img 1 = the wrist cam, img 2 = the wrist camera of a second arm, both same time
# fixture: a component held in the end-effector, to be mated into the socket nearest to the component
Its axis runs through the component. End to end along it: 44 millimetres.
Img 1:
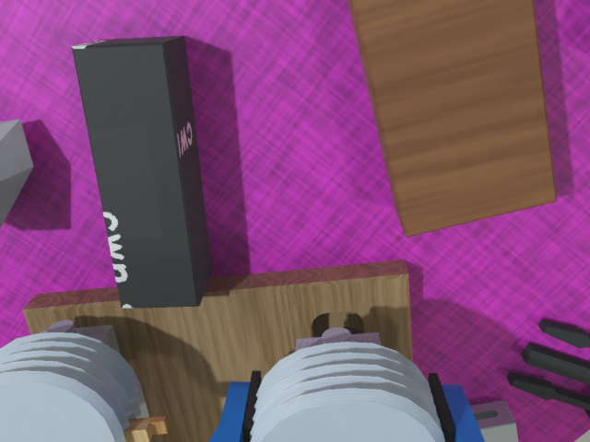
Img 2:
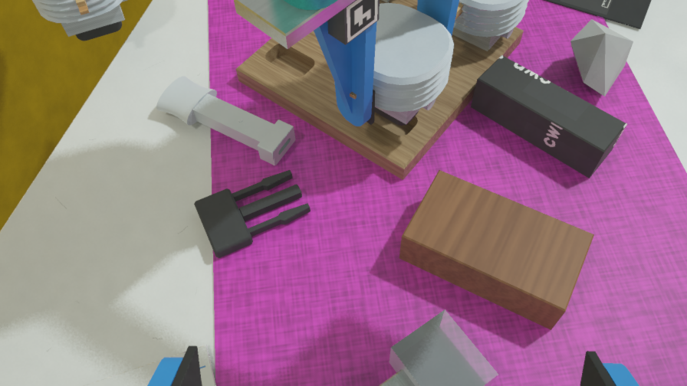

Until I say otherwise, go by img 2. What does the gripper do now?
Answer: It's lined up and straight, so push it straight in.
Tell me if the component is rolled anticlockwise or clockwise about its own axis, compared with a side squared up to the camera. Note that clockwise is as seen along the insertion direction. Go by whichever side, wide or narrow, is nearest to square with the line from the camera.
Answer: clockwise
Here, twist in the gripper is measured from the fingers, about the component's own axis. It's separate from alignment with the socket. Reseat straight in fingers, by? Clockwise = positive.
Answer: +6°
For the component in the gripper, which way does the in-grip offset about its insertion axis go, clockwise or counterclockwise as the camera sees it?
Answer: counterclockwise
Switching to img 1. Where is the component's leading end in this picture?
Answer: (341, 364)
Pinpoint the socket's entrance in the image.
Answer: (340, 350)
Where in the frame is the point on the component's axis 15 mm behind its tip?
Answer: (343, 399)
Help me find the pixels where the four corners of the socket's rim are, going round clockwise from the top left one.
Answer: (309, 314), (362, 309), (369, 385), (319, 389)
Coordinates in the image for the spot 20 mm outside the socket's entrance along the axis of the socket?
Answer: (343, 394)
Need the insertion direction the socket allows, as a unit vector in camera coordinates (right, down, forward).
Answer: [0.02, -0.38, 0.93]
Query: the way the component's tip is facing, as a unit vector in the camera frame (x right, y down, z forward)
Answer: [0.03, -0.38, 0.93]
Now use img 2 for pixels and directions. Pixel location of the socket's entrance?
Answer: (390, 116)
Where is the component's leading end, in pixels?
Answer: (390, 106)
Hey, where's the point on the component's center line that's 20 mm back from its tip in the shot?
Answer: (392, 77)
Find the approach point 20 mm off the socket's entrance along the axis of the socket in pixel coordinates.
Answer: (391, 88)
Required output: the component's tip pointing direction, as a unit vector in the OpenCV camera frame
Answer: [0.03, 0.54, 0.84]
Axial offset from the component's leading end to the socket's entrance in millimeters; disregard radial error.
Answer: 6.9 mm
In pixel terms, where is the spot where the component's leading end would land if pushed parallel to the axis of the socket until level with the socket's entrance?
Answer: (390, 116)
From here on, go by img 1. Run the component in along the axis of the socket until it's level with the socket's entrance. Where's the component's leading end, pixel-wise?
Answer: (340, 350)
